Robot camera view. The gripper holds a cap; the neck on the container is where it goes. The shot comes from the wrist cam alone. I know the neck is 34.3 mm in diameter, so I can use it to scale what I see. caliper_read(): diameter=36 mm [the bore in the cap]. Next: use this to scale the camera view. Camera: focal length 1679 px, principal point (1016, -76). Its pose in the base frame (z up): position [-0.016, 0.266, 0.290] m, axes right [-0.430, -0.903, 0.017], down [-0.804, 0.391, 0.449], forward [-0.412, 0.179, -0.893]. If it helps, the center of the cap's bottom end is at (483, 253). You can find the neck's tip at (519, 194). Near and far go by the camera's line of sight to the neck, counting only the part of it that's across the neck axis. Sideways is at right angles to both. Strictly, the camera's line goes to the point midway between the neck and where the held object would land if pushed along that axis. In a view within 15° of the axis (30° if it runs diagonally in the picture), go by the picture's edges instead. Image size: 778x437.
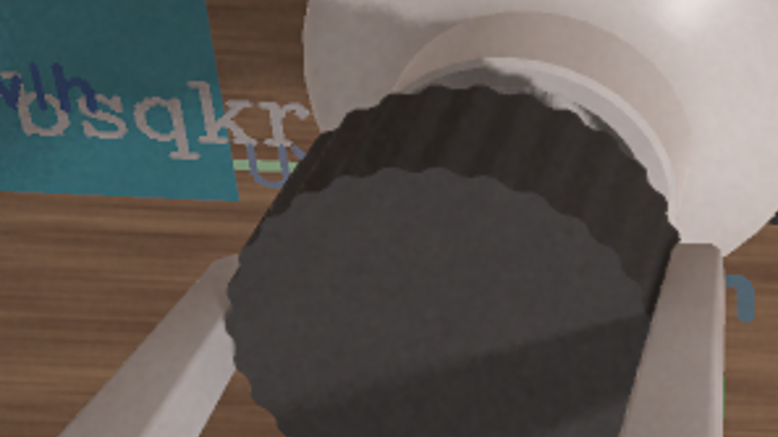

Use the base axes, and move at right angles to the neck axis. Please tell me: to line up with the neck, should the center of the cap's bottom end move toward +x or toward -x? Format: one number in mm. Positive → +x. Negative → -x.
-1
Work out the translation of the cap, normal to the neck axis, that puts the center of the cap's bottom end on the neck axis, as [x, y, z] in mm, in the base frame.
[-0.7, -0.7, 0.0]
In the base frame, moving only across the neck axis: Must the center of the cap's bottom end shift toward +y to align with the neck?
no
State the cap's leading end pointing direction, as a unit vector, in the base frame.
[-0.01, 0.01, -1.00]
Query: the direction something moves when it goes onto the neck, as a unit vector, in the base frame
[0.00, 0.00, -1.00]
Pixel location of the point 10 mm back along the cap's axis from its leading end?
(456, 315)
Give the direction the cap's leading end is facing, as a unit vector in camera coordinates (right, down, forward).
[-0.02, -0.44, 0.90]
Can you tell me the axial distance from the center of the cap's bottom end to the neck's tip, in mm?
11
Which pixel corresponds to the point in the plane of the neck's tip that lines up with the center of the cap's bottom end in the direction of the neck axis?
(510, 192)
